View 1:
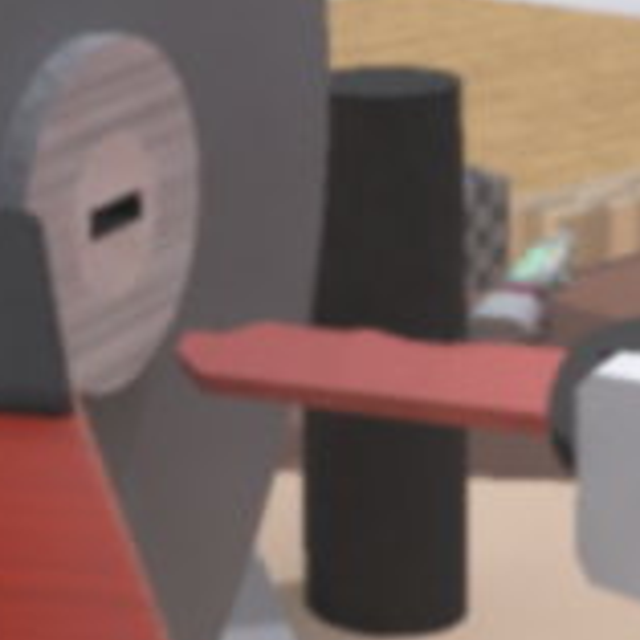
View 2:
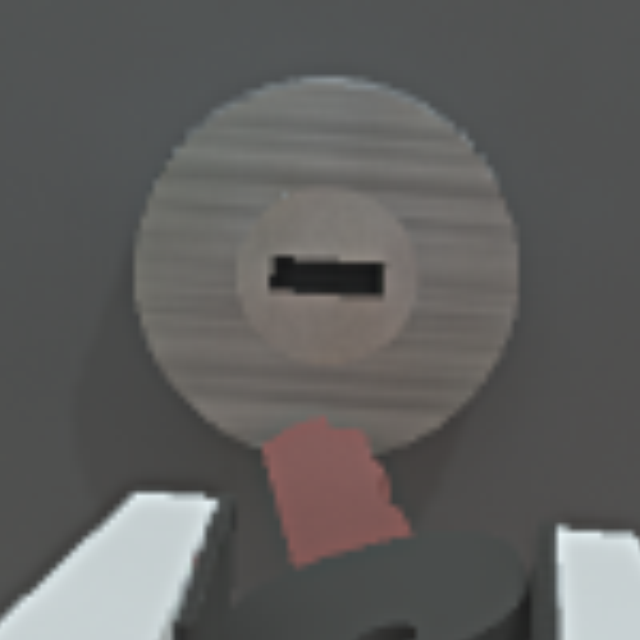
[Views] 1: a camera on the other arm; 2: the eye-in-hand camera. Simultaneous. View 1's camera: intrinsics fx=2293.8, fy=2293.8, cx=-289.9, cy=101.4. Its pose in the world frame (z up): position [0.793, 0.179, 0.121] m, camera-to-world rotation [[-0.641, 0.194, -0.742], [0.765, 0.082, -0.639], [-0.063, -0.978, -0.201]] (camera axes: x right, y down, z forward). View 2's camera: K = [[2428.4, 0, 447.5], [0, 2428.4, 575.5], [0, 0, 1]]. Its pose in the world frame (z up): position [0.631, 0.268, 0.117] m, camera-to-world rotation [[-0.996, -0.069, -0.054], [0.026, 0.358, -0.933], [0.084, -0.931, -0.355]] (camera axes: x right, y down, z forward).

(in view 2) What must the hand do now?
Swing the held object's back end 6° left, pivoting on its tip. Turn it 18° clockwise, as seen from its back end. Move the held object 1.3 mm right and 10.6 mm closer to the camera. Then slide it straight in.

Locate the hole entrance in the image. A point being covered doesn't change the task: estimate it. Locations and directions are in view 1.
(115, 215)

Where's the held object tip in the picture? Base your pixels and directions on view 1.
(183, 350)

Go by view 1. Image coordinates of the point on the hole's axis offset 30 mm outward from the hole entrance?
(473, 257)

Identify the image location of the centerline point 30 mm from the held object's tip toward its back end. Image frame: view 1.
(563, 393)

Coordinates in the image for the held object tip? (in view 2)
(312, 432)

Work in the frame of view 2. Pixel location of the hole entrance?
(327, 277)

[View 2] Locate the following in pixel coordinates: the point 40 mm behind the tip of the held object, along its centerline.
(379, 631)

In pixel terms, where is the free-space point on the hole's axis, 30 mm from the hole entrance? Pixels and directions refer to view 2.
(330, 389)

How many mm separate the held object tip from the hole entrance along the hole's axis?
6.1 mm

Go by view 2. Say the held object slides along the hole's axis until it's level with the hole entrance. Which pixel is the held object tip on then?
(312, 408)

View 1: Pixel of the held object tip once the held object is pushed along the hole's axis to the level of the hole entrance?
(116, 339)

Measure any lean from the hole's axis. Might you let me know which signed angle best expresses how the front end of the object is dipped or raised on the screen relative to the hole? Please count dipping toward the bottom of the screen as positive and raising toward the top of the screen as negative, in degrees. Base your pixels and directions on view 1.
+2°

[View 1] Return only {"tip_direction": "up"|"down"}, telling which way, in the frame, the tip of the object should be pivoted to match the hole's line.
{"tip_direction": "up"}
